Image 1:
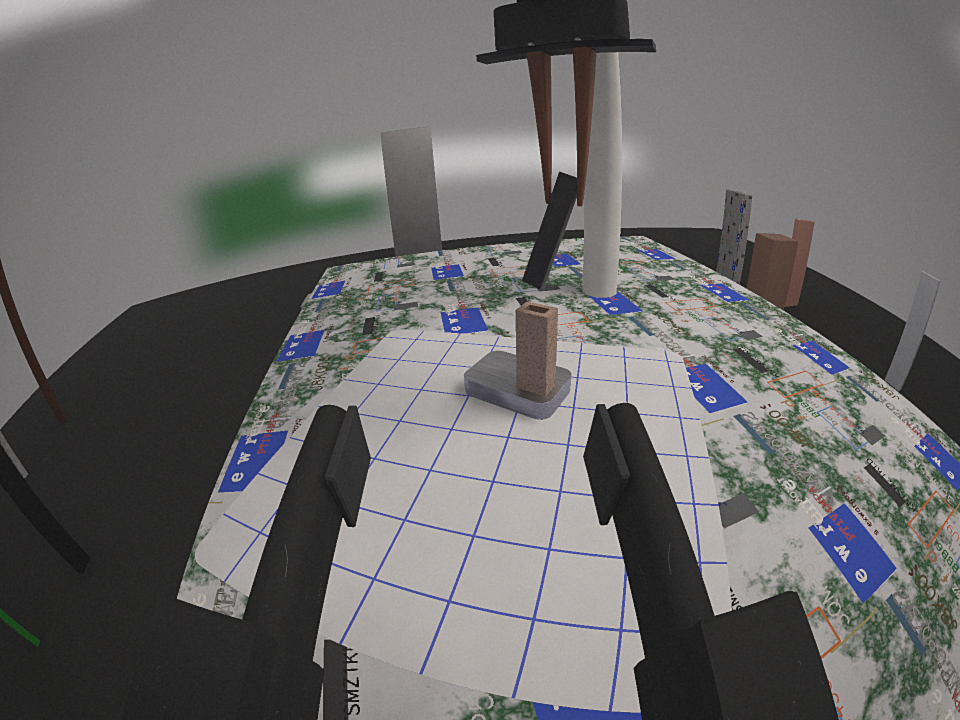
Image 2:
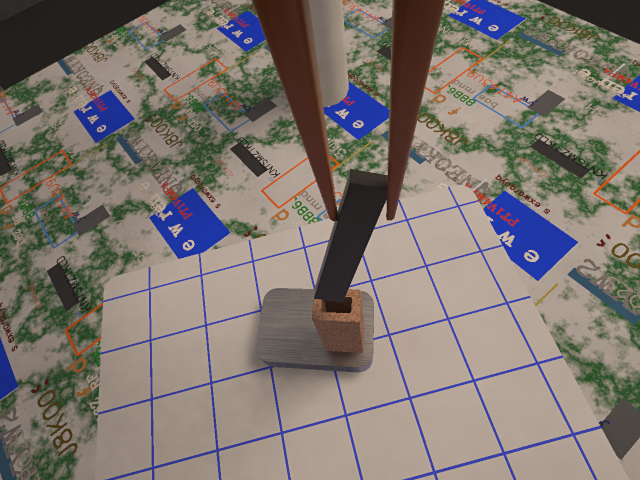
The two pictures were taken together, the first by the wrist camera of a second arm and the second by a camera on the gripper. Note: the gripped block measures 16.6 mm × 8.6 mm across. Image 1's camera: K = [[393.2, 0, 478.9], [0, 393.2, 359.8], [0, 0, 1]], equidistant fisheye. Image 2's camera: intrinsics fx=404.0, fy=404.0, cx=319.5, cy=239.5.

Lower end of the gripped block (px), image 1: (532, 284)
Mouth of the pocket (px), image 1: (536, 309)
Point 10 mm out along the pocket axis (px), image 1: (536, 297)
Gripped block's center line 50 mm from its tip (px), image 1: (554, 224)
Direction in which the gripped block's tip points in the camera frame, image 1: [-0.27, 0.83, 0.49]
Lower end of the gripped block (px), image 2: (328, 294)
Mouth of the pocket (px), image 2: (336, 304)
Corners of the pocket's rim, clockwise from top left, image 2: (322, 295), (352, 296), (351, 313), (320, 312)
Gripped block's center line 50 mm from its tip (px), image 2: (348, 239)
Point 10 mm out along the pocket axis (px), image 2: (335, 298)
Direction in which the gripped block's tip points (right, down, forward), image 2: [-0.17, 0.62, 0.76]
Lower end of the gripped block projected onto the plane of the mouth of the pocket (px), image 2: (332, 307)
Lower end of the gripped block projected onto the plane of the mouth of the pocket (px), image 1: (533, 309)
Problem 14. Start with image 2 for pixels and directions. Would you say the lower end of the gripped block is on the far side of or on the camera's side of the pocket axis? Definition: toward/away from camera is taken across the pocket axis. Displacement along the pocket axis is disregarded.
Camera's side
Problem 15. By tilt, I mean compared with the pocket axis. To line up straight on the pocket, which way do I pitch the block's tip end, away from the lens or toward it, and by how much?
Away from the lens, 6°
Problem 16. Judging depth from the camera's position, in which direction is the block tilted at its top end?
Away from the camera's position
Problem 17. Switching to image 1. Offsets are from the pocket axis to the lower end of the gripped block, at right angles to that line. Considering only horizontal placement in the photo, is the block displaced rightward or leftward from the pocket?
It's displaced leftward.
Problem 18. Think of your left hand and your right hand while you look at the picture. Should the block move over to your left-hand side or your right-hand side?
It should move over to the right-hand side.
